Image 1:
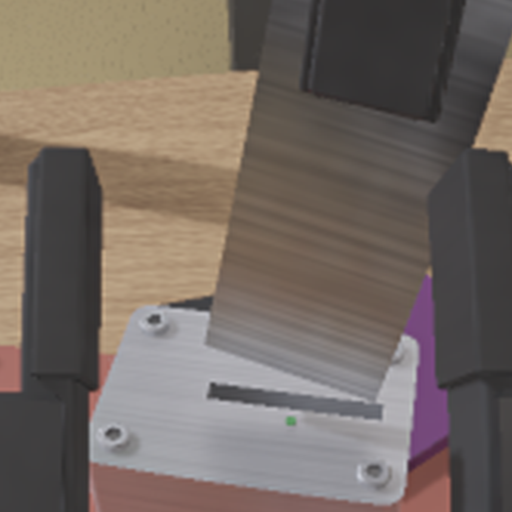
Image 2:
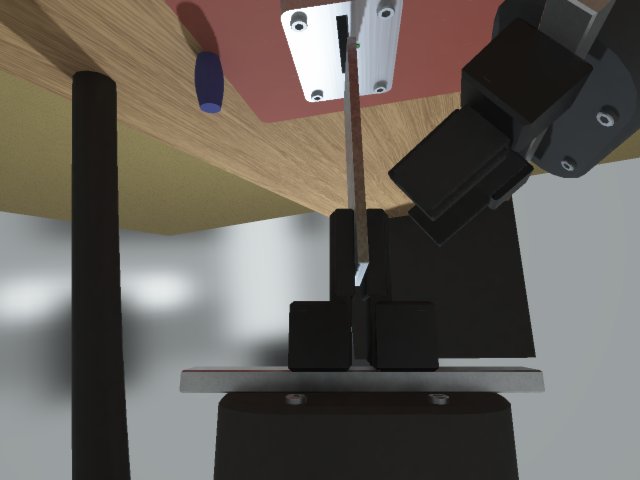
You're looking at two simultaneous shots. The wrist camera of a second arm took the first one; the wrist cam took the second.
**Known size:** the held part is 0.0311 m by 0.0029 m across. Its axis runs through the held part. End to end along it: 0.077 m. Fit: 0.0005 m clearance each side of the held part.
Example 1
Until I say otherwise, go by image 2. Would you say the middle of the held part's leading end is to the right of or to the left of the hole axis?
right

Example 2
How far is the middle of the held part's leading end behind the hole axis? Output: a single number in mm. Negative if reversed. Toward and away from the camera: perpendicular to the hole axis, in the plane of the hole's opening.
1

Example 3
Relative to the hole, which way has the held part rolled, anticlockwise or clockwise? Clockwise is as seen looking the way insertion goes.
clockwise

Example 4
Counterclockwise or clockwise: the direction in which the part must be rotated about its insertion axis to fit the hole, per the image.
counterclockwise

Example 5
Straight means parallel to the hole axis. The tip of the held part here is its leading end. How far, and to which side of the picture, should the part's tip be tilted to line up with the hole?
2° to the left

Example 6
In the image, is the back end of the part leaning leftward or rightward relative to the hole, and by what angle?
Leftward, 2°

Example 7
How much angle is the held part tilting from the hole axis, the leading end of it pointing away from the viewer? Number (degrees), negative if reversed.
11

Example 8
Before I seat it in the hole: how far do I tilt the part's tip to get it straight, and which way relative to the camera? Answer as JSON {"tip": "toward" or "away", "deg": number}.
{"tip": "toward", "deg": 11}
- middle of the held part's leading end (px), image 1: (291, 368)
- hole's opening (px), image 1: (294, 401)
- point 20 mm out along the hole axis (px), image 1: (296, 324)
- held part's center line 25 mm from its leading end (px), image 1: (322, 262)
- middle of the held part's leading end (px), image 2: (349, 72)
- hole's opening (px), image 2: (344, 47)
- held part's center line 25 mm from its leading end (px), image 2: (351, 130)
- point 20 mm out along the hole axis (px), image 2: (349, 98)
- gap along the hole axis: 10 mm
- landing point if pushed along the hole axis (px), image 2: (346, 48)
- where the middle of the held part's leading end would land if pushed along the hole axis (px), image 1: (290, 404)

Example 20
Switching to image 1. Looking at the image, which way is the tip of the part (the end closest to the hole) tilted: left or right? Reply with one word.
left

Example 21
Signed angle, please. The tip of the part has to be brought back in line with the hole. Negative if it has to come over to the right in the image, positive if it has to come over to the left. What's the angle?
-11°
